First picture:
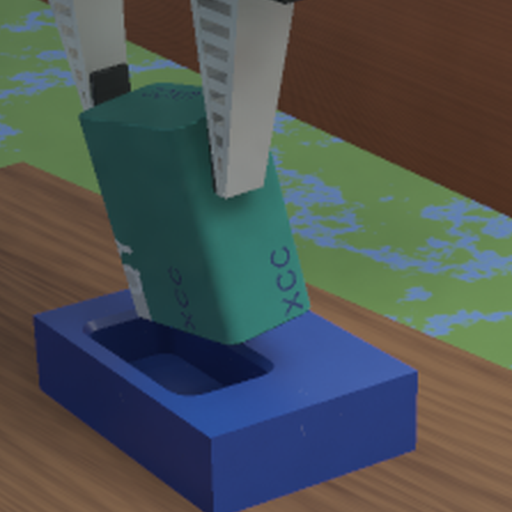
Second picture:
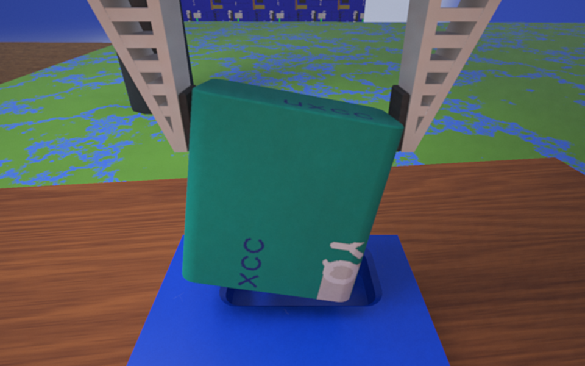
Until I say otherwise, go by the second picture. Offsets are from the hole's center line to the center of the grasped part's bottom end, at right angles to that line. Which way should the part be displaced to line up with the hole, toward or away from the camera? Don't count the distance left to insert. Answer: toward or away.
away

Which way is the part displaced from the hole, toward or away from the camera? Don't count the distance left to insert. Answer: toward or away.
toward

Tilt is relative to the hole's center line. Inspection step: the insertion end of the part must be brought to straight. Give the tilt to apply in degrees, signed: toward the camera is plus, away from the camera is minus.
-8°

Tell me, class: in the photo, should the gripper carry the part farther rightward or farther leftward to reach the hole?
It should carry it farther rightward.

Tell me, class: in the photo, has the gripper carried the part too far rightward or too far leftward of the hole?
It has carried it too far leftward.

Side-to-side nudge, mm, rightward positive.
10.7 mm

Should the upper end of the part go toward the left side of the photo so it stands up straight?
Yes

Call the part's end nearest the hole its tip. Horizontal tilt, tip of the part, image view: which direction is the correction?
Right

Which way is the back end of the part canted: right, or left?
It's canted right.
